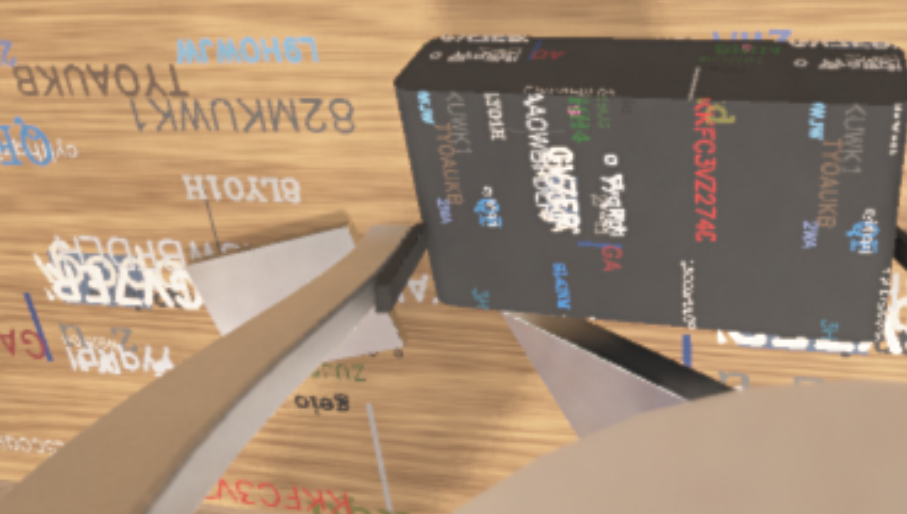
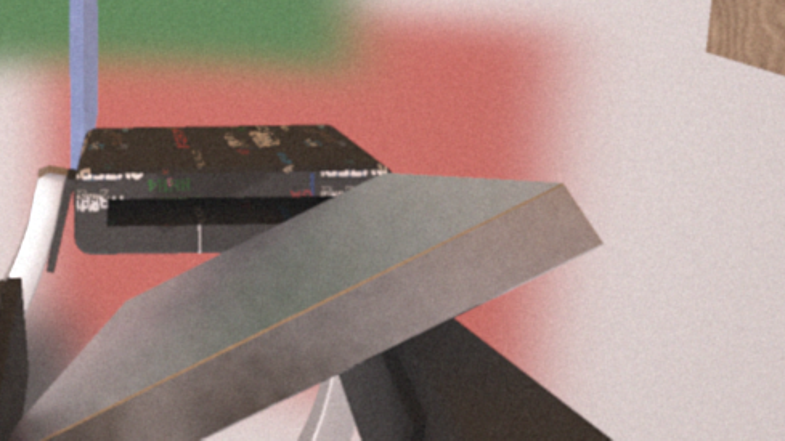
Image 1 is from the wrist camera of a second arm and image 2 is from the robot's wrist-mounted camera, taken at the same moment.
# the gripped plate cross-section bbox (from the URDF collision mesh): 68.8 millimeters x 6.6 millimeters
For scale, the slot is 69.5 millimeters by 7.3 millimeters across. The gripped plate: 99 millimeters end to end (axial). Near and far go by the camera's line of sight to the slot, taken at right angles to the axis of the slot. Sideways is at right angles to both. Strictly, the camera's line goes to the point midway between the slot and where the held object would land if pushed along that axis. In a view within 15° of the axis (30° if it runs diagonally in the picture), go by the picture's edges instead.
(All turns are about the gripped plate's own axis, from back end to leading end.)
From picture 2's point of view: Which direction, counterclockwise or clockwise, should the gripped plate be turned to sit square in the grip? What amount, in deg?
clockwise, 25 degrees

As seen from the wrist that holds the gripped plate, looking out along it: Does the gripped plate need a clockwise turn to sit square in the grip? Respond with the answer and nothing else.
yes

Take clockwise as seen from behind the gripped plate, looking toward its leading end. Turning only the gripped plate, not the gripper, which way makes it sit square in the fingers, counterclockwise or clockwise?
clockwise

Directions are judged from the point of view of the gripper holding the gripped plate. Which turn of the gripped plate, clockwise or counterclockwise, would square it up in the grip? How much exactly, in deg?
clockwise, 25 degrees

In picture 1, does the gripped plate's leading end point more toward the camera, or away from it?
toward
